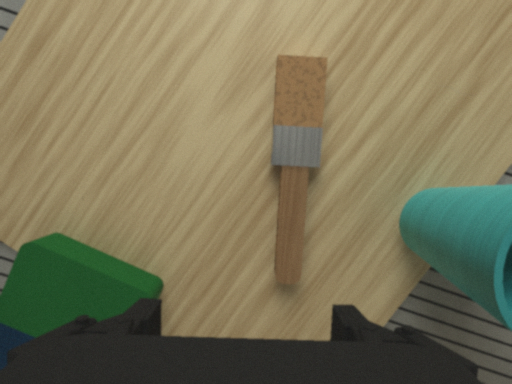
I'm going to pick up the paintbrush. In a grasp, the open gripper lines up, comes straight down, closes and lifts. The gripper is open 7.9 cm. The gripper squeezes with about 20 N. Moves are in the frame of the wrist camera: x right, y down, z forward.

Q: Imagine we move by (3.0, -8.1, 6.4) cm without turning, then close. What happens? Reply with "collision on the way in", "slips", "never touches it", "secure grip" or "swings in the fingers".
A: secure grip

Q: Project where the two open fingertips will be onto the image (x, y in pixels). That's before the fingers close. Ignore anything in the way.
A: (235, 161) and (351, 165)
